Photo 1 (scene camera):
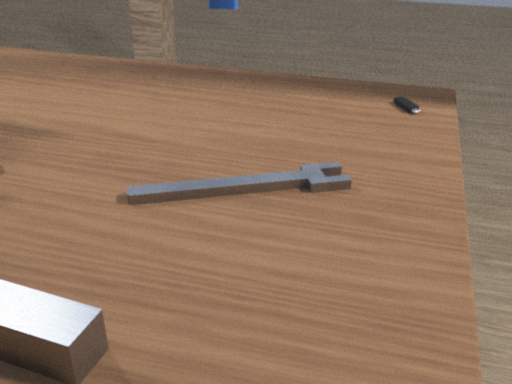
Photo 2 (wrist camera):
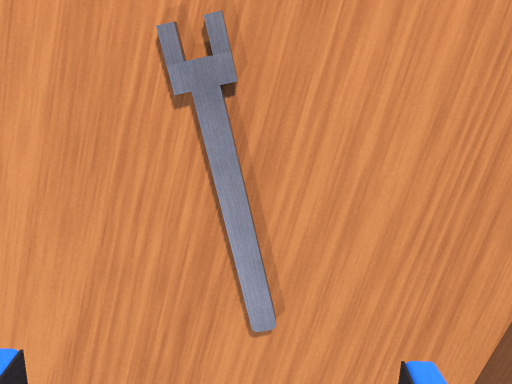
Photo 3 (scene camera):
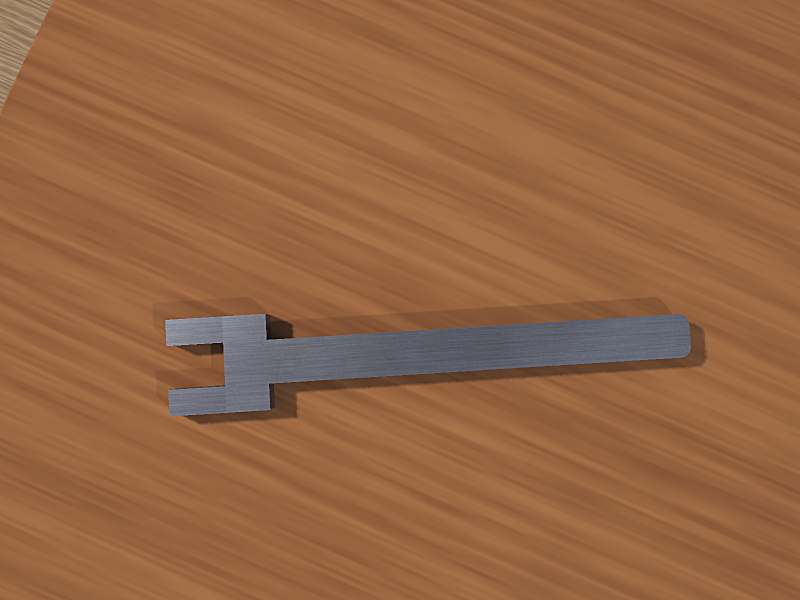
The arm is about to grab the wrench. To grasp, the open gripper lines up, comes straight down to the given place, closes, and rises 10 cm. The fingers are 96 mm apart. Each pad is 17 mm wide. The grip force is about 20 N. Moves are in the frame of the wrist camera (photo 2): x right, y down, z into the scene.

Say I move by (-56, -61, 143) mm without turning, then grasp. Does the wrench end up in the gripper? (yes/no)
no

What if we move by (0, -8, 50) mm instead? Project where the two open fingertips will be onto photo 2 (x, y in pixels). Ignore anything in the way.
(91, 303) and (357, 311)

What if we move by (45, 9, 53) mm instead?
(217, 346) and (479, 354)

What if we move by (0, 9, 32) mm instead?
(72, 366) and (369, 375)

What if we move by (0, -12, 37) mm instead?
(77, 298) and (366, 307)

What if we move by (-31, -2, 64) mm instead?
(21, 309) and (269, 317)
